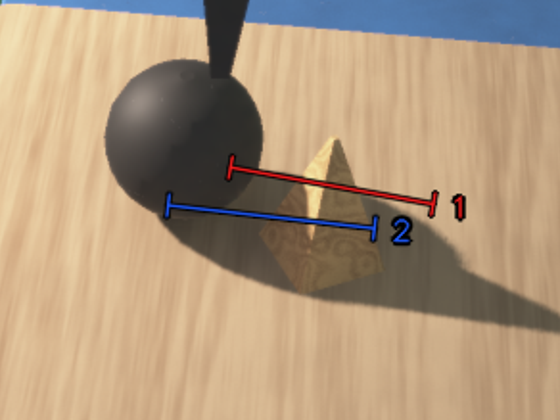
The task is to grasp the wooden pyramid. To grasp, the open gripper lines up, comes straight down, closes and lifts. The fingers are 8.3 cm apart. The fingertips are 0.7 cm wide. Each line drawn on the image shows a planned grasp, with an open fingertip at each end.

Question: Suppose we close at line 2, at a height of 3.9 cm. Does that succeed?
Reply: No.
